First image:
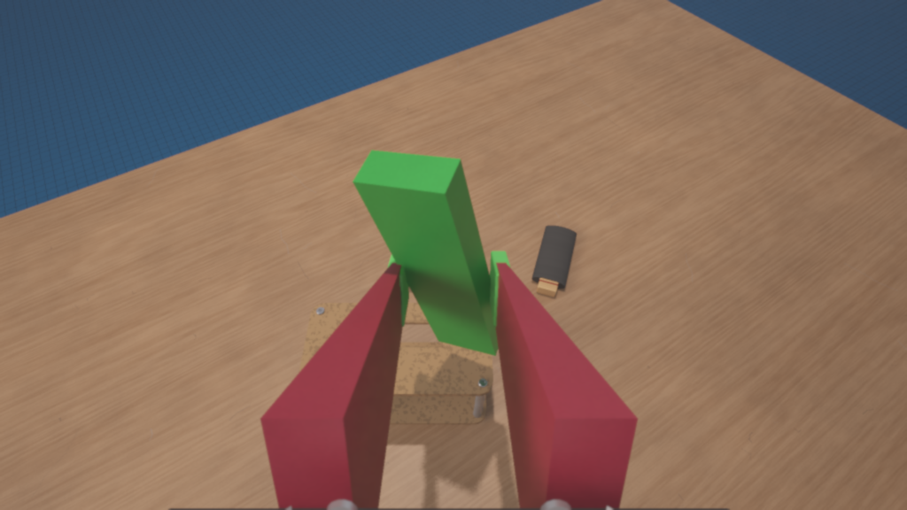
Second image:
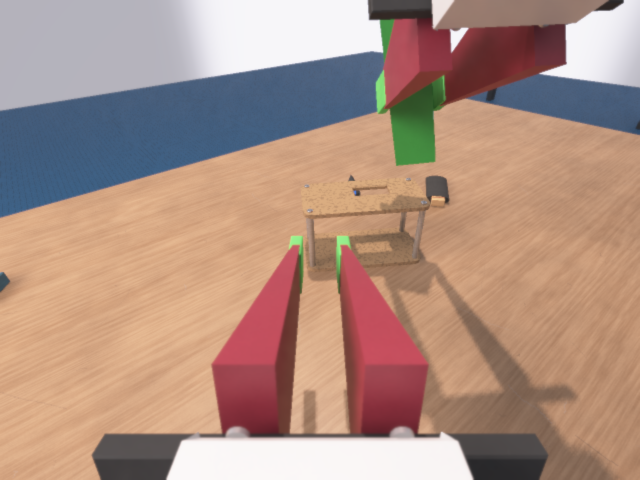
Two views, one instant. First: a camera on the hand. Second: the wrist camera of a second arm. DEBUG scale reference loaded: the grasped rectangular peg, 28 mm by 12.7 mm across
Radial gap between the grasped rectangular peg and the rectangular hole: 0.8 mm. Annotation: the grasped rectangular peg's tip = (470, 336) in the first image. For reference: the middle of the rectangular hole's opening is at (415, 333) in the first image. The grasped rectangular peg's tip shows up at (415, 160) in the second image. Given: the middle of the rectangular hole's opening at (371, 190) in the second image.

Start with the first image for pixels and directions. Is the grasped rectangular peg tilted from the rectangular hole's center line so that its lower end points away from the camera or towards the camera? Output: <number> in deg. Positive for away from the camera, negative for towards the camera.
-1
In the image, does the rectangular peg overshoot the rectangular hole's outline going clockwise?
Yes.
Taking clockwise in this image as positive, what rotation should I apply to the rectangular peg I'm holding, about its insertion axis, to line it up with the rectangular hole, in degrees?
-20°
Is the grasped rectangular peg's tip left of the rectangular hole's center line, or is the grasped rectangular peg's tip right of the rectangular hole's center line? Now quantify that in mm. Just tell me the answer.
27 mm right
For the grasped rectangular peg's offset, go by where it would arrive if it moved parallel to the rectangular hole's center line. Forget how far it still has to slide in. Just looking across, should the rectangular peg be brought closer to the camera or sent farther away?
farther away
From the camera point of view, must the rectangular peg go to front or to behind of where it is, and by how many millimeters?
To behind, 17 mm
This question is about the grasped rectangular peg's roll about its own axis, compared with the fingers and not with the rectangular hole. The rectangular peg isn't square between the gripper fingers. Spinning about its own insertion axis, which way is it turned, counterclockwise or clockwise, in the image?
clockwise
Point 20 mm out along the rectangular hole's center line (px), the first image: (413, 316)
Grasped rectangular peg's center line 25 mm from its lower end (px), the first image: (460, 310)
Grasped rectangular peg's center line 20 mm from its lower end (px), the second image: (413, 134)
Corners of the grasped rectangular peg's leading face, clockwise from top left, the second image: (397, 158), (435, 154), (435, 162), (396, 165)
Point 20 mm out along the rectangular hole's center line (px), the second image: (373, 167)
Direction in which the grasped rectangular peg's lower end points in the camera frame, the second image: [0.23, 0.78, 0.58]
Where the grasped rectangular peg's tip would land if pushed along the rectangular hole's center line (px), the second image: (410, 197)
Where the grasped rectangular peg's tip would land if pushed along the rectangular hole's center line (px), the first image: (468, 362)
